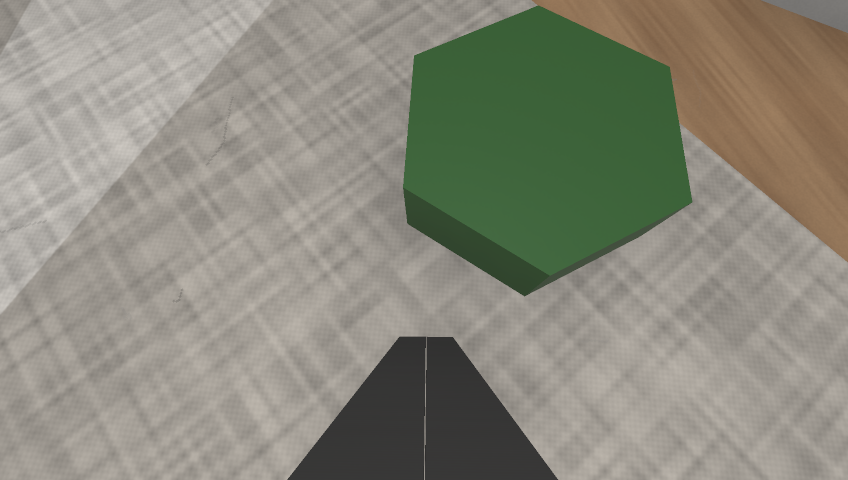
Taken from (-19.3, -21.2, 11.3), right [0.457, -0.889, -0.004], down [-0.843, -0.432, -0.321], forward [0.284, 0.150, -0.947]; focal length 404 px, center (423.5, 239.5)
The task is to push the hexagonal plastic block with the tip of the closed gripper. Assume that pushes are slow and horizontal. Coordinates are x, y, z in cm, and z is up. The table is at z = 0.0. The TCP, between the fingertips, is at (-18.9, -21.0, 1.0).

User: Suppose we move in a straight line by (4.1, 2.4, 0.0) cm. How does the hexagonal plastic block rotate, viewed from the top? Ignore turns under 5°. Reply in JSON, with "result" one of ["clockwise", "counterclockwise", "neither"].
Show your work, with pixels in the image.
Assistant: The push goes from (426, 356) to (414, 182).
In the image, it goes mostly up.
The center of mass is at (531, 149). Projected to the push's height, it's at (529, 153).
The push's line passes left of the center of mass.
Pushing up, left of the center of mass, turns it clockwise.
Answer: {"result": "clockwise"}
